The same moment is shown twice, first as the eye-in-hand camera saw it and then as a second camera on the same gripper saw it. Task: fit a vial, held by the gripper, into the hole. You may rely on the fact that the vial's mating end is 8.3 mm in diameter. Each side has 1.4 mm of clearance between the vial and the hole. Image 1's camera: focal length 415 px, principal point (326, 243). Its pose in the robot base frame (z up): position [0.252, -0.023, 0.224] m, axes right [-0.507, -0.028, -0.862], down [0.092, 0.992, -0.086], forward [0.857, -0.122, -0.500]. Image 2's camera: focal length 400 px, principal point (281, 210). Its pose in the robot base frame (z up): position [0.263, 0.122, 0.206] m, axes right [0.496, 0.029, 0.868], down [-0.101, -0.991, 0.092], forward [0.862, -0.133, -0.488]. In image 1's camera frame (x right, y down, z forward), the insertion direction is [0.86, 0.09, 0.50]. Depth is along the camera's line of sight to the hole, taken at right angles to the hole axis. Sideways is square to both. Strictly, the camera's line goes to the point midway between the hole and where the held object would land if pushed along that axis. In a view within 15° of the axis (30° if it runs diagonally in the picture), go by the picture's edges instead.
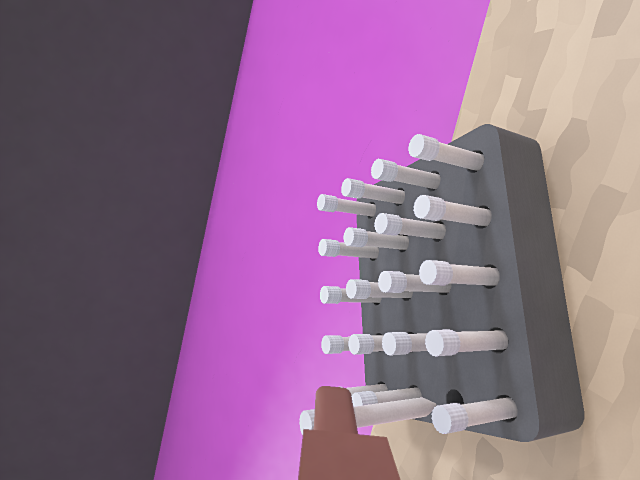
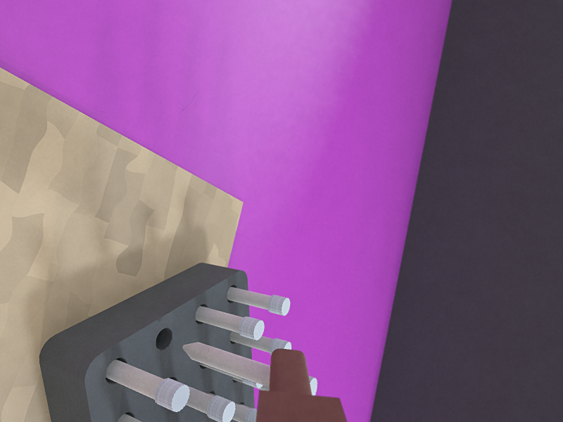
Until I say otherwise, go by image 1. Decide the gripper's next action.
It's lined up and straight, so slide it straight in.
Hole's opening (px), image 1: (454, 401)
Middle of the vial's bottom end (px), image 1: (434, 405)
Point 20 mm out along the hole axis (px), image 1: (424, 405)
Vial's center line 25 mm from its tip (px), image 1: (393, 411)
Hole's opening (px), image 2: (164, 339)
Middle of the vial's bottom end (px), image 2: (184, 346)
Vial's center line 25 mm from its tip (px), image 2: (224, 360)
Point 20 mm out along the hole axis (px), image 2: (194, 349)
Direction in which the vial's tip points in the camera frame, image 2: [-0.87, -0.09, 0.49]
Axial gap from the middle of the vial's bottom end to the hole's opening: 14.2 mm
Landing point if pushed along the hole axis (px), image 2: (163, 339)
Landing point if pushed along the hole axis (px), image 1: (456, 402)
